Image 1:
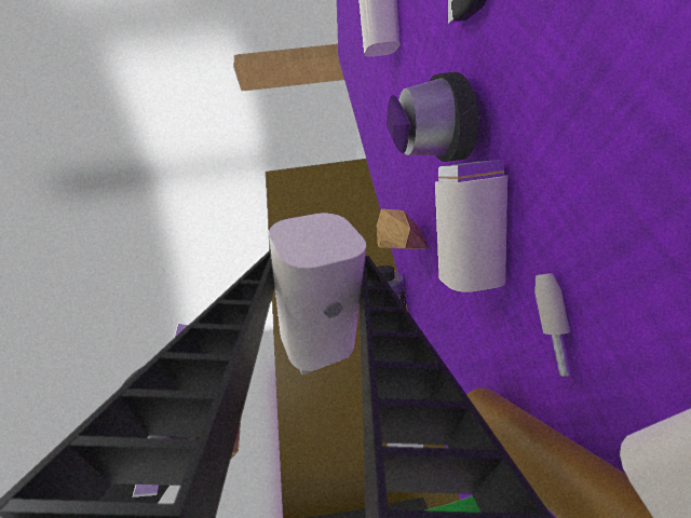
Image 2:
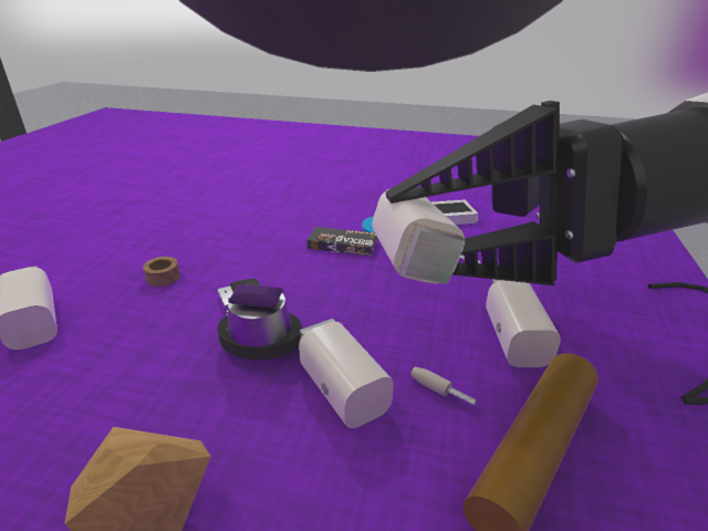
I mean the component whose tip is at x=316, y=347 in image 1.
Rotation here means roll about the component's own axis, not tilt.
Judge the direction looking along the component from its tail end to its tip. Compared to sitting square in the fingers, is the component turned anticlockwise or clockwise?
Anticlockwise

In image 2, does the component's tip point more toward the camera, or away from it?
Toward

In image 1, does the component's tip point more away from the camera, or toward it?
Away

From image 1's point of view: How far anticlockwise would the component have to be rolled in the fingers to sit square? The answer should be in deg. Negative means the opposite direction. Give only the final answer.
-26

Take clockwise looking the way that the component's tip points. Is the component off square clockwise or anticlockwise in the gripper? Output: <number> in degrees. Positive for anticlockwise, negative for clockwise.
26
